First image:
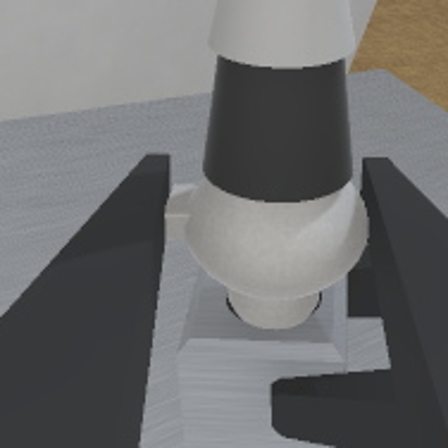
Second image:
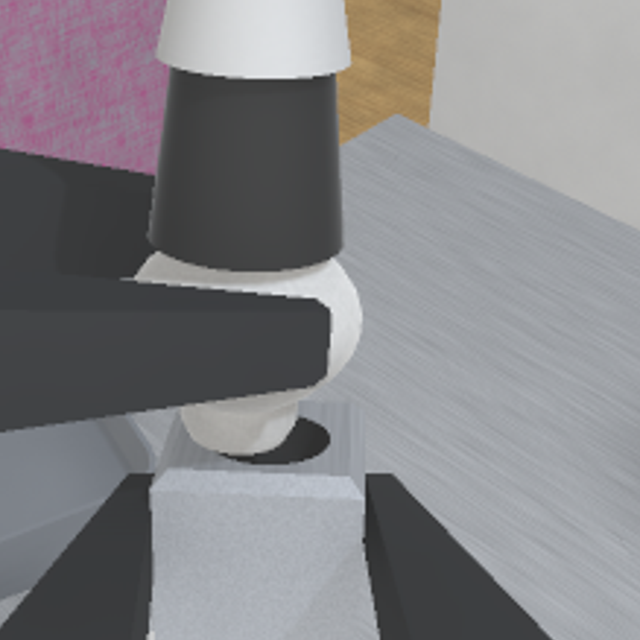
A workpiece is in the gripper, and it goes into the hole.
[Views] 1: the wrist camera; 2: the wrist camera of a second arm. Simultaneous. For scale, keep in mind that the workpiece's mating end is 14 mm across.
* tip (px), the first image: (273, 306)
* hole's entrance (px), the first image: (273, 296)
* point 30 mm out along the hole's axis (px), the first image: (267, 126)
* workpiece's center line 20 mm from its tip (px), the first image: (276, 192)
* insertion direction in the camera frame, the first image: [0.06, 0.89, 0.46]
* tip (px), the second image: (237, 430)
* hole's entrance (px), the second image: (268, 437)
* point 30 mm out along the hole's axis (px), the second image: (272, 188)
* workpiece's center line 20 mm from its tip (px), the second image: (244, 273)
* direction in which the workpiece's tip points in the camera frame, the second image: [-0.03, 0.85, 0.53]
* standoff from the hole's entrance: 0.9 mm
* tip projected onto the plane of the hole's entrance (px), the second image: (237, 437)
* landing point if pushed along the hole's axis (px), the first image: (273, 310)
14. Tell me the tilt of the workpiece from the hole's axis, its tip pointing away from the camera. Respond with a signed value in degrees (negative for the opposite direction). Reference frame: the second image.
+3
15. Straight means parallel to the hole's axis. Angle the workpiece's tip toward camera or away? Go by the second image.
toward
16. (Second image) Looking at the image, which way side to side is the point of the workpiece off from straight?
Left
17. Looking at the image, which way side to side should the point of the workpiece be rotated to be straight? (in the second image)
Right
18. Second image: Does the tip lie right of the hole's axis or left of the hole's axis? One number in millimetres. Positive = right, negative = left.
-3.7
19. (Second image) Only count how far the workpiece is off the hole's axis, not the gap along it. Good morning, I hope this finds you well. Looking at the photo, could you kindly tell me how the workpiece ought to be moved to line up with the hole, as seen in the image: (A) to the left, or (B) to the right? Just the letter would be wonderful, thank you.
B
